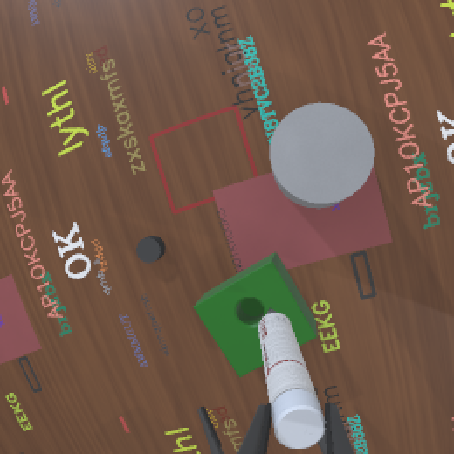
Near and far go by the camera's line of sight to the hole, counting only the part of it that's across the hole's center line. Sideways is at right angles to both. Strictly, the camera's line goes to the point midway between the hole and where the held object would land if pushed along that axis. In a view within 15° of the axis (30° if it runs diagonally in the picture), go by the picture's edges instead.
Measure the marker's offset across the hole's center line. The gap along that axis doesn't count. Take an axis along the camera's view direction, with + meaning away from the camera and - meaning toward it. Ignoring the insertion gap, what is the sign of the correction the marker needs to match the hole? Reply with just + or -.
+

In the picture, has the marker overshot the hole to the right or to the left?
It has overshot to the right.

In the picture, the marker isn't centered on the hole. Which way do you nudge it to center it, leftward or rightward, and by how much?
Leftward, 12 mm

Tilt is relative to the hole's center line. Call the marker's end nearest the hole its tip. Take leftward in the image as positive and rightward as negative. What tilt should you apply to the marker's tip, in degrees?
-8.8°

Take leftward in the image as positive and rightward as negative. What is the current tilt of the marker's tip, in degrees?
8.8°
